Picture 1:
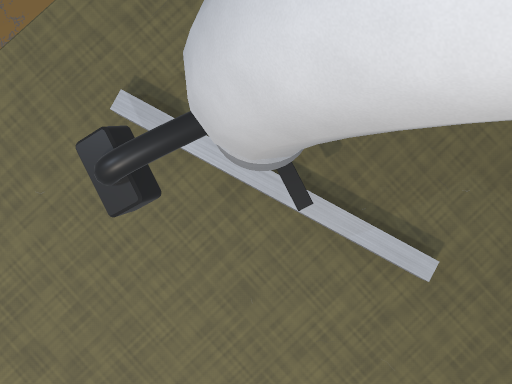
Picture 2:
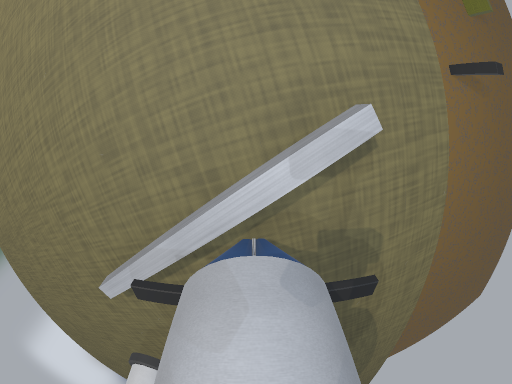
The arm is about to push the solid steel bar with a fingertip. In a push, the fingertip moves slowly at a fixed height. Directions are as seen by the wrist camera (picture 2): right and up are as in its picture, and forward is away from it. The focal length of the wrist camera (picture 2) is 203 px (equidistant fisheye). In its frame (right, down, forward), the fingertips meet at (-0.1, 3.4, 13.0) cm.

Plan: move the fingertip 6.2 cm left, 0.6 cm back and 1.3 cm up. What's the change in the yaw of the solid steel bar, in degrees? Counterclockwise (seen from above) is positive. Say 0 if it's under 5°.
0

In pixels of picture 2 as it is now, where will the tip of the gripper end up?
(160, 222)
